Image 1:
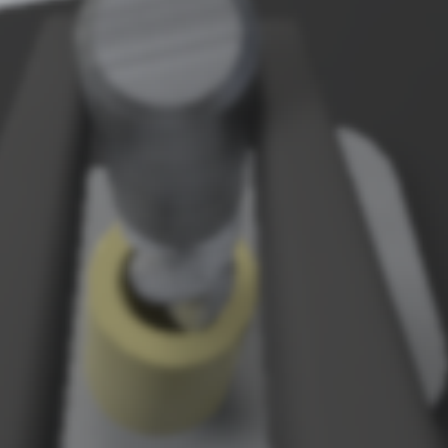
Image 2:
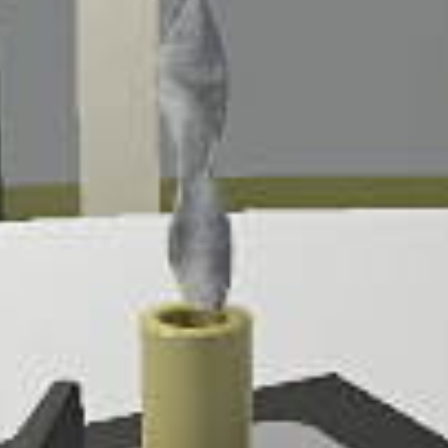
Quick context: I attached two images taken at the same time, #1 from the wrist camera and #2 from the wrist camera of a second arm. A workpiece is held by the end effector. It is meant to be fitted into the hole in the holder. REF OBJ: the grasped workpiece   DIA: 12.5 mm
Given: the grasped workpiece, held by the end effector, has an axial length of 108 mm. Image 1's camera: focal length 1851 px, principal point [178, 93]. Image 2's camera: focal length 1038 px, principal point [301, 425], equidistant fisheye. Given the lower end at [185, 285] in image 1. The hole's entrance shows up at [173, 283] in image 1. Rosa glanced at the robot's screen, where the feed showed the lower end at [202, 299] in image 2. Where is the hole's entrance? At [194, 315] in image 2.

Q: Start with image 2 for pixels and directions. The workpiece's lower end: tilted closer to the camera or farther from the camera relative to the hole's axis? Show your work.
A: If it were straight, the workpiece would be seen about 73° from end-on
It's seen about 64° from end-on
Its top leans 73 - 64 = 9° closer to the camera, so its lower end points farther from the camera
Answer: farther

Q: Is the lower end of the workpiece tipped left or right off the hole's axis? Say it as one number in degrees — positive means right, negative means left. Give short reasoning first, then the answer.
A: Lower end at [202, 299]
50 mm back along its center line: [189, 33]
If it were straight, that would be at [202, 28]
The difference has a component of 12.1 px left
At about 5.85 px/mm, that's 12.1 / 5.85 = 2.1 mm
Its top leans asin(2.1 / 50) = 2° that way, so its lower end points right
Answer: 2
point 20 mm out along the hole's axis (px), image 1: [183, 233]
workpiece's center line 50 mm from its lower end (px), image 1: [179, 205]
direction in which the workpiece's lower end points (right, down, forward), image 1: [0.01, 0.26, 0.97]
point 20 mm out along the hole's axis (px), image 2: [193, 211]
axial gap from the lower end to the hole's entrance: 3.4 mm
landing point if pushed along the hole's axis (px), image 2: [202, 317]
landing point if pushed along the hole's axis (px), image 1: [183, 293]
